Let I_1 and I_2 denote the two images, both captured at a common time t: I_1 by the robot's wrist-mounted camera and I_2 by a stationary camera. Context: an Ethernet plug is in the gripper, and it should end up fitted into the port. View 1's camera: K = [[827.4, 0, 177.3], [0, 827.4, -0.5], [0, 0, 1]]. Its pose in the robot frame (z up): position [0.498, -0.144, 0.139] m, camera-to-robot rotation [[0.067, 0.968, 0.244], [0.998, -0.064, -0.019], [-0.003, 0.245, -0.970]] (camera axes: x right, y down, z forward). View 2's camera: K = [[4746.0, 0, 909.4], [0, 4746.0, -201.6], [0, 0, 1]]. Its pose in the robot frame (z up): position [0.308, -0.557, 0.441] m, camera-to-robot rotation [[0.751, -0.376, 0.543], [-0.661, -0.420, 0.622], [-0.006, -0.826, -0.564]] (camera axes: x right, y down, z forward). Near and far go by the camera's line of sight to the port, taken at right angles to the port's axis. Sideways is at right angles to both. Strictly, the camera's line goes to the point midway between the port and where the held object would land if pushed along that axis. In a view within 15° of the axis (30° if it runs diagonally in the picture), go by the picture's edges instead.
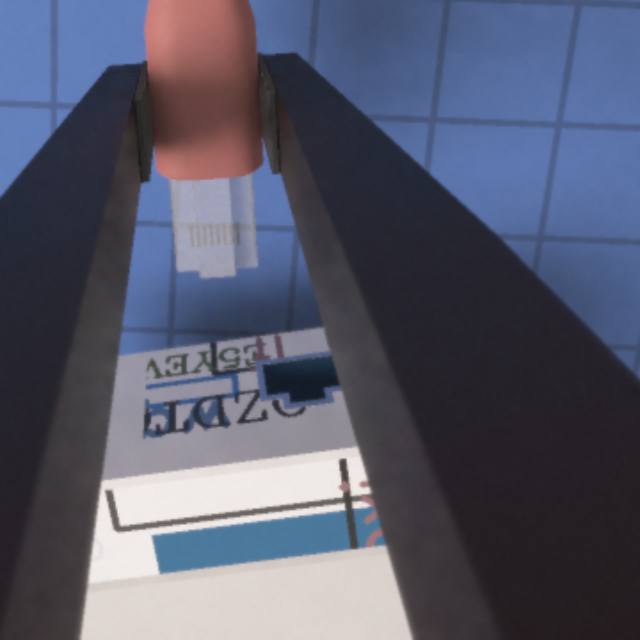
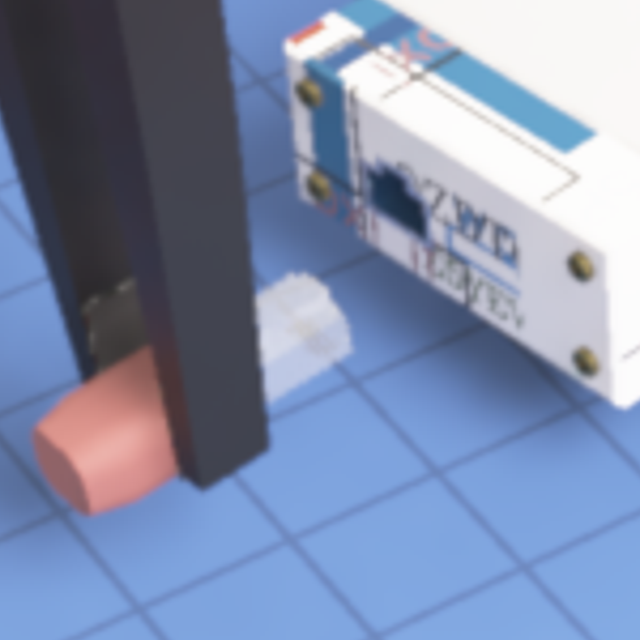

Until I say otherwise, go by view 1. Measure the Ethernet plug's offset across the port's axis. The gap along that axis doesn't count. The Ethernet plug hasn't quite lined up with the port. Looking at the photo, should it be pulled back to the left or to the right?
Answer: It should be pulled back to the right.
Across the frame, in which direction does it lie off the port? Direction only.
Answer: left
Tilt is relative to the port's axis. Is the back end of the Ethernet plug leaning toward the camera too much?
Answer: No
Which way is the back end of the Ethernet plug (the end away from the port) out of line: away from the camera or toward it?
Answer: Away from the camera
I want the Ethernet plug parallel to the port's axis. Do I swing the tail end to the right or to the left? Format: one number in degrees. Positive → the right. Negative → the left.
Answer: -4.9
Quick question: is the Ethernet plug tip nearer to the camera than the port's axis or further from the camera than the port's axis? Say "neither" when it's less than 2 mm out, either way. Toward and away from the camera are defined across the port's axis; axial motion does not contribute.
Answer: neither
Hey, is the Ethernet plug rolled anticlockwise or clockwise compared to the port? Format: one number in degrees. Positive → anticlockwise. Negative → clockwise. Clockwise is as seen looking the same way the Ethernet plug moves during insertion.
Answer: 0.0
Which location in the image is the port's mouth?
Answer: [303, 374]
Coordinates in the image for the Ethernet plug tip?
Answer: [216, 259]
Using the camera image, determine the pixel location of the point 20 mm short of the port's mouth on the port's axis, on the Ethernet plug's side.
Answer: [286, 260]
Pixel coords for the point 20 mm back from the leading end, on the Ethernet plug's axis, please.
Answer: [207, 129]
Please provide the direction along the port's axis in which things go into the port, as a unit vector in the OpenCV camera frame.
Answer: [0.16, 0.96, 0.24]
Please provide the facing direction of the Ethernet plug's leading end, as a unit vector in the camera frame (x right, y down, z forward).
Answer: [0.07, 0.98, 0.17]
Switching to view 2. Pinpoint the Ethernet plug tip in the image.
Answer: [323, 311]
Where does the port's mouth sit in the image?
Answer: [397, 204]
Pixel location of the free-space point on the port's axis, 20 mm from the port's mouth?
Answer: [285, 273]
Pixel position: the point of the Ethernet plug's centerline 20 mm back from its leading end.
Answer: [199, 387]
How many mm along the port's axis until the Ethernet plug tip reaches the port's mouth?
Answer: 22.0 mm
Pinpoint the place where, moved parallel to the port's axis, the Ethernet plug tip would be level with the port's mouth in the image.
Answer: [446, 233]
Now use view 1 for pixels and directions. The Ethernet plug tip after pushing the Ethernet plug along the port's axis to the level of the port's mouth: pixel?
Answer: [238, 385]
